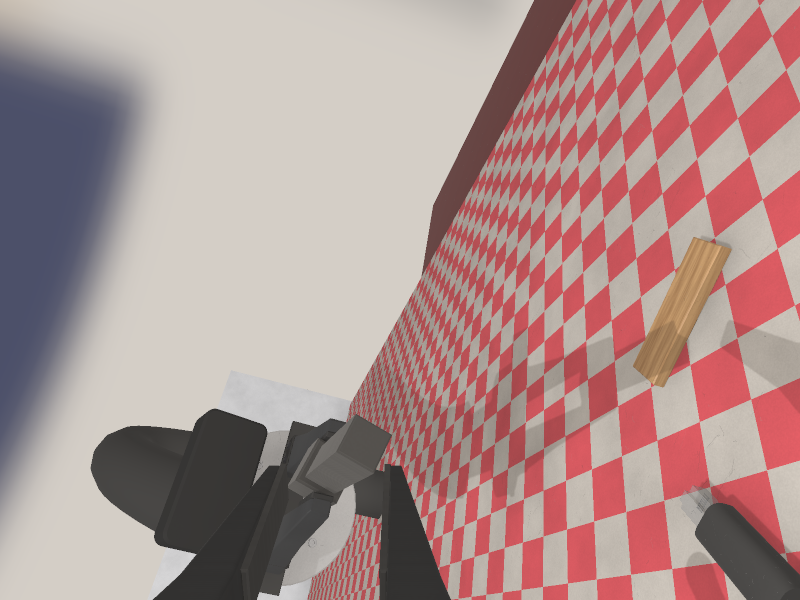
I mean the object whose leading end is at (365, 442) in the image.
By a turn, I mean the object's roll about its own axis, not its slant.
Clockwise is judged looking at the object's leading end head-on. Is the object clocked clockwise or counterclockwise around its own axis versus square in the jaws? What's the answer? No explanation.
Clockwise
